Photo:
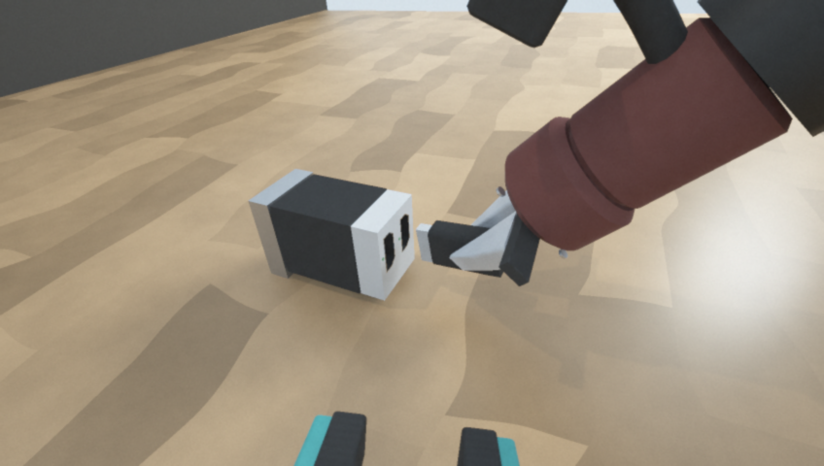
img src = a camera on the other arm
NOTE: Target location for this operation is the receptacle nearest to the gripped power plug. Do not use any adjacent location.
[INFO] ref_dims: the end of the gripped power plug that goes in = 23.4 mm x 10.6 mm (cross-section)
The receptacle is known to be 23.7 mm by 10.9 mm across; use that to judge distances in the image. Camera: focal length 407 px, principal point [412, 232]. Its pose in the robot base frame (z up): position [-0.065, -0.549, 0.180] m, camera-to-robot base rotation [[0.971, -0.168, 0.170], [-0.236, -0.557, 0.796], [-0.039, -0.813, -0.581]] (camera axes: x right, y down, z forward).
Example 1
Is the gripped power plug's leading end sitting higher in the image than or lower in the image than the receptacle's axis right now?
lower
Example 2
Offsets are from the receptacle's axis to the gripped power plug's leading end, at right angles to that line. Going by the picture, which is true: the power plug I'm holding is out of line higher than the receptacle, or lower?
lower
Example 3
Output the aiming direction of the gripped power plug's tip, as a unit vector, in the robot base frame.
[-0.74, 0.66, -0.11]
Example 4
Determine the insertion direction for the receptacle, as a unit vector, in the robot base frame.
[-0.78, 0.62, 0.00]
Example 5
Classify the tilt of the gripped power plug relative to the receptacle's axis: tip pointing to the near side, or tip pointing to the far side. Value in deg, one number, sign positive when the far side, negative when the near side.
6
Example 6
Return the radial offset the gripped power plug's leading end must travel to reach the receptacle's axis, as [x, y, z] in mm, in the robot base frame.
[-0.4, -0.5, 4.1]
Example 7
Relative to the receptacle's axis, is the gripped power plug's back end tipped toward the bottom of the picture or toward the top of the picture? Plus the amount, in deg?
3° up
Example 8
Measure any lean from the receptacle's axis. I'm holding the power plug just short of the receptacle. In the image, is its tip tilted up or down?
Down
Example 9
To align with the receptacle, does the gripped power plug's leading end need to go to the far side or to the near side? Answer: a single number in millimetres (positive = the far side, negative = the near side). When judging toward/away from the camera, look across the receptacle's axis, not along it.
-3
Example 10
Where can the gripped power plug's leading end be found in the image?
[422, 240]
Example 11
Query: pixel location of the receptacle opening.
[405, 231]
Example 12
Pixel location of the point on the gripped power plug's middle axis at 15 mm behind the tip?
[444, 244]
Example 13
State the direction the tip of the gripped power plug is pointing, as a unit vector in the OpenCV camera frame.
[-0.87, -0.15, 0.46]
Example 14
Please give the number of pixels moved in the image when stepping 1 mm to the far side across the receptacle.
0.6
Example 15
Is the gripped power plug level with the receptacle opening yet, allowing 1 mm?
no
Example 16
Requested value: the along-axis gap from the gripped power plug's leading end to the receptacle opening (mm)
11
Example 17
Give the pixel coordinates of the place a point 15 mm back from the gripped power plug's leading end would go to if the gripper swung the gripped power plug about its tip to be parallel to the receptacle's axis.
[445, 245]
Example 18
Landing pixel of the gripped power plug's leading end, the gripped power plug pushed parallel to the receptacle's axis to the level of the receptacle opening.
[405, 236]
